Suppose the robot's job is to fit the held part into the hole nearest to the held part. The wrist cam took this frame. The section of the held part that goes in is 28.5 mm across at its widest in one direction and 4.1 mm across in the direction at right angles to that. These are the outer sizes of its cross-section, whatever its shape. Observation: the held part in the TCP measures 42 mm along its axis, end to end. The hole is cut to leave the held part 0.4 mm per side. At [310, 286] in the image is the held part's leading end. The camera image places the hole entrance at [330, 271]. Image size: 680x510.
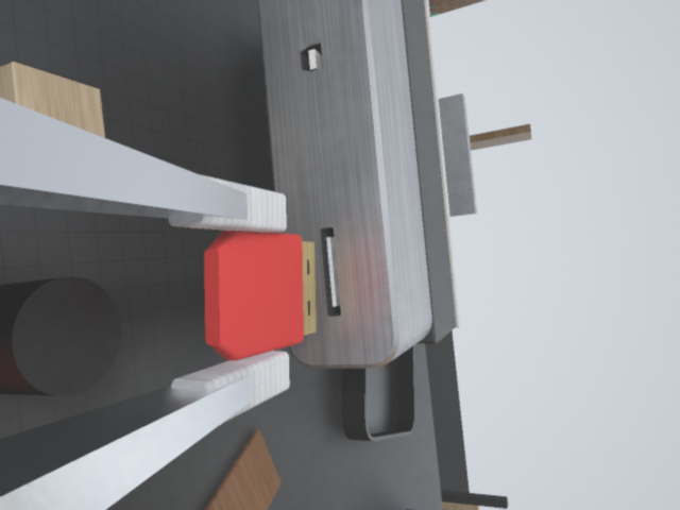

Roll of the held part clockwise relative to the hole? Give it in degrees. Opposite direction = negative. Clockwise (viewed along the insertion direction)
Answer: 4
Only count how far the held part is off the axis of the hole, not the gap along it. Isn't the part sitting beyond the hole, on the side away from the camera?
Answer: Yes
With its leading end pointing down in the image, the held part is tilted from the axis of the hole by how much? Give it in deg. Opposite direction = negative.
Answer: 1
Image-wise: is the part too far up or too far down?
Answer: Too far down
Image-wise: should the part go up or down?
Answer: Up
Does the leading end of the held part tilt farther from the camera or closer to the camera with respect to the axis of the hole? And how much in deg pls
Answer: 7° closer
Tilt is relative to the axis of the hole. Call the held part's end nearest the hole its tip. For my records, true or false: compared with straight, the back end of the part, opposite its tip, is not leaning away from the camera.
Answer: False
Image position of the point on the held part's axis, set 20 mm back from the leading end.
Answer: [270, 291]
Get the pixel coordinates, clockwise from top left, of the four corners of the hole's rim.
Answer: [319, 228], [333, 226], [341, 316], [327, 316]
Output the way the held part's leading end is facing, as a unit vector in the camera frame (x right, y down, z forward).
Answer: [0.51, 0.00, 0.86]
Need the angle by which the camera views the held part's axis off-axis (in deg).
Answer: 34
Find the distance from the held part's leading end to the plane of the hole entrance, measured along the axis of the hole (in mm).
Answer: 7.8
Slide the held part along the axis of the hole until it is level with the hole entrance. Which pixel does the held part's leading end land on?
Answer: [321, 285]
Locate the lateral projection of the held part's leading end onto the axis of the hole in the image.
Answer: [320, 272]
